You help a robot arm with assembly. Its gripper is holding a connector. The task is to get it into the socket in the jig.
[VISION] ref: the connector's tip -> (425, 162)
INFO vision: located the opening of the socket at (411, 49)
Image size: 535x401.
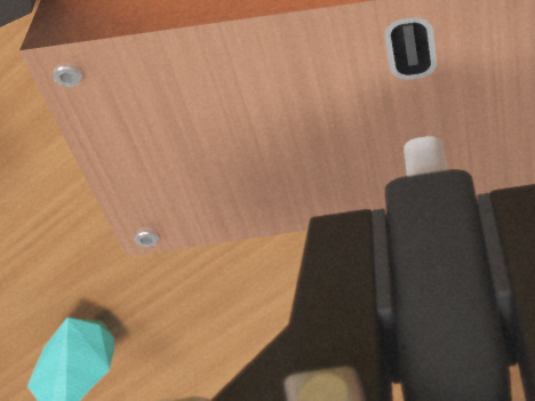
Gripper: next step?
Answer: It's lined up and straight, so guide it straight in.
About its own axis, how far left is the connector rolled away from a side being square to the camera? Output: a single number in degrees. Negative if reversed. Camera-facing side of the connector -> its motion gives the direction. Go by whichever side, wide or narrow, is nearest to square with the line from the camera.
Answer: 0
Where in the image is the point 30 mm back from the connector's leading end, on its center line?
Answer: (456, 380)
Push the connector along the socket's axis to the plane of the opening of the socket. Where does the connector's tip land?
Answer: (410, 48)
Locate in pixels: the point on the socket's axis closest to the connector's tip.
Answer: (426, 162)
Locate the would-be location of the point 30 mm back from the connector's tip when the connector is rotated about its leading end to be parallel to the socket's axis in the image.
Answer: (455, 380)
